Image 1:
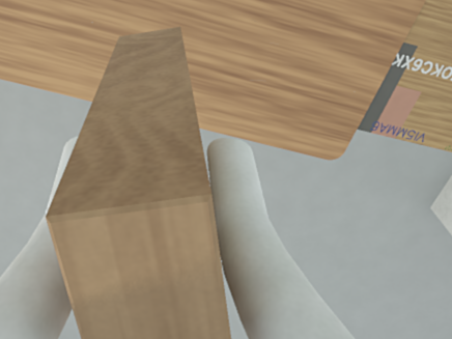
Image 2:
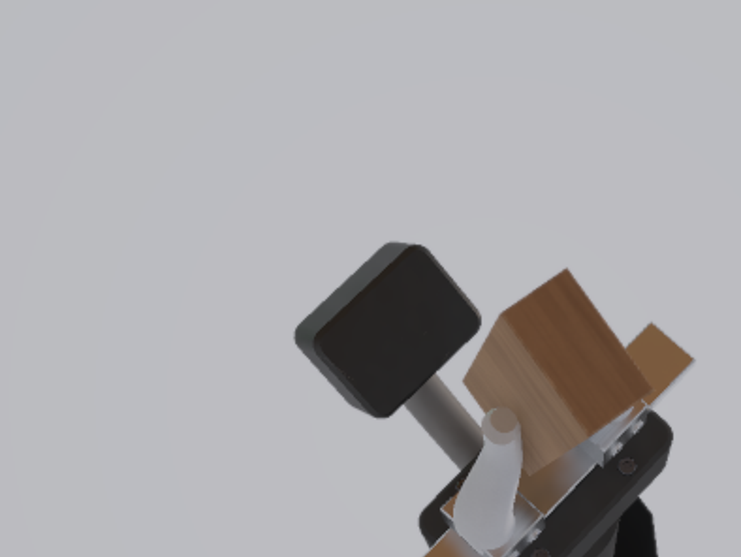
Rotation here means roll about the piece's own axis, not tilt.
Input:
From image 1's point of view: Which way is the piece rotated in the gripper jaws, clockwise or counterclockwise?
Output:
counterclockwise

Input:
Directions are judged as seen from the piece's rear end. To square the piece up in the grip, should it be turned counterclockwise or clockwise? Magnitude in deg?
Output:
10° clockwise

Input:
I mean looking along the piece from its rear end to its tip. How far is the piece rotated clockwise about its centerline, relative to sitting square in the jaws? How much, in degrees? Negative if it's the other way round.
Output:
-10
